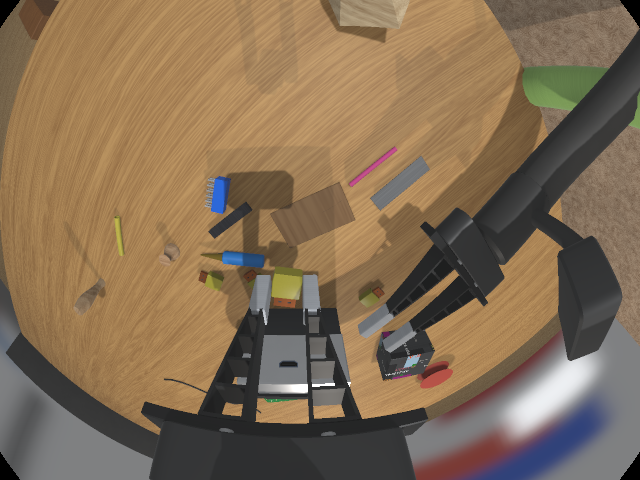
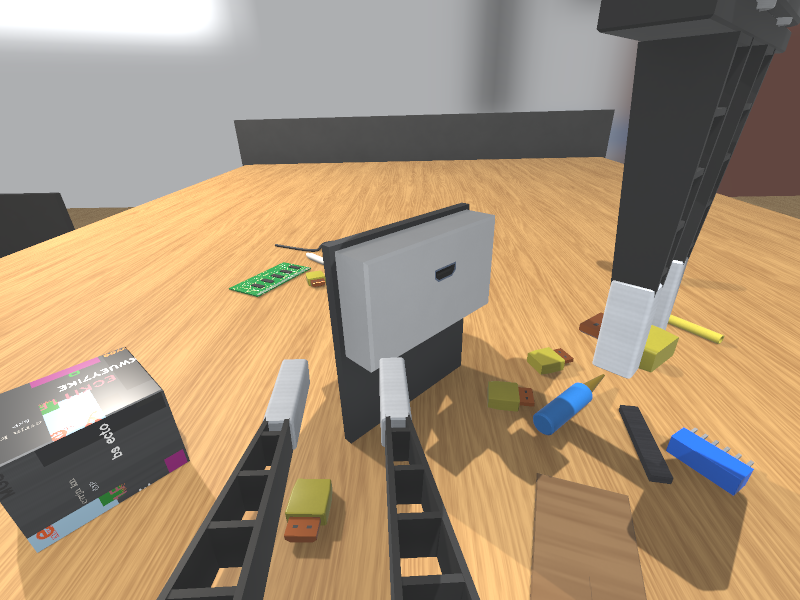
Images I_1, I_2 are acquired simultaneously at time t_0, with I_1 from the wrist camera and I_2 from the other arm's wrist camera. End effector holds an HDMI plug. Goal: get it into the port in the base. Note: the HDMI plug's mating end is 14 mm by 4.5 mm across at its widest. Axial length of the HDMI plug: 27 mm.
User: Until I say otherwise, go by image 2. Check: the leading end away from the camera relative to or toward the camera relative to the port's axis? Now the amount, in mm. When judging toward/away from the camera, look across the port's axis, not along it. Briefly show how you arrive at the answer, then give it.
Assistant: Image 2: leading end at (589,322), port at (445,272)
Image 1: leading end at (284,304), port at (288,364)
Let g be the gap along the axis, d the offset away from image 2's camera, and s the offset downward in image 2
s ≈ 0.9 mm
In image 2 it looks 58.7 mm out along the axis: 0.82 g + 0.58 d = 58.7
In image 1 it looks 1.4 mm across the axis (right is positive): -0.81 d + 0.58 s = 1.4
Solving: g = 72.4 mm, d = -1.1 mm
Final answer: Toward, 1.1 mm
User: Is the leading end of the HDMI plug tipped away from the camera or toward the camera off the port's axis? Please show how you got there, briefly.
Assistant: If it were straight, the HDMI plug would be seen about 75° from end-on
It's seen about 67° from end-on
Its back end leans 75 - 67 = 8° toward the camera, so its leading end points away from the camera
Final answer: Away
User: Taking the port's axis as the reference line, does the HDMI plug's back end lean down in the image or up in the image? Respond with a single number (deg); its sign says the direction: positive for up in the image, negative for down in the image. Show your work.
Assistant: Leading end at (589,322)
20 mm back along its center line: (642,345)
If it were straight, that would be at (646,341)
The difference has a component of 4.1 px down in the image
At about 2.85 px/mm, that's 4.1 / 2.85 = 1.4 mm
Its back end leans asin(1.4 / 20) = 4° that way, so its leading end points up in the image
Final answer: -4
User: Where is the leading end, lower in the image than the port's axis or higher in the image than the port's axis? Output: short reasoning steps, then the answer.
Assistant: Leading end at (589,322), port at (445,272)
Gap along the axis ≈ 72.6 mm
Pushed straight in, it lands at (443,273)
Its miss has a component of 1.7 px down in the image
Scale that way ≈ 1.99 px/mm
Offset = 1.7 / 1.99 = 0.9 mm
Final answer: Lower
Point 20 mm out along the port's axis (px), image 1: (287,351)
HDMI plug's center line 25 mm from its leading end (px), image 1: (288,274)
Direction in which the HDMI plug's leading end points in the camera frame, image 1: [-0.18, 0.88, 0.45]
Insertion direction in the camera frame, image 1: [-0.03, 0.89, 0.46]
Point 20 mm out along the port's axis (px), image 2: (478,283)
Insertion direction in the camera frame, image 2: [-0.70, -0.30, 0.64]
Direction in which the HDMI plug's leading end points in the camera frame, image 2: [-0.59, -0.35, 0.73]
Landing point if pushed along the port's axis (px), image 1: (290,363)
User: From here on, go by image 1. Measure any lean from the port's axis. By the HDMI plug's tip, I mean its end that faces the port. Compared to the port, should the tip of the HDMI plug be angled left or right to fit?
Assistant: Right.
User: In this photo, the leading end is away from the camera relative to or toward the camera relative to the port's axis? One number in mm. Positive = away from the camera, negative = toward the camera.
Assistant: +0.1
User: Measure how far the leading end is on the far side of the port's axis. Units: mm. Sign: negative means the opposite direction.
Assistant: +0.1
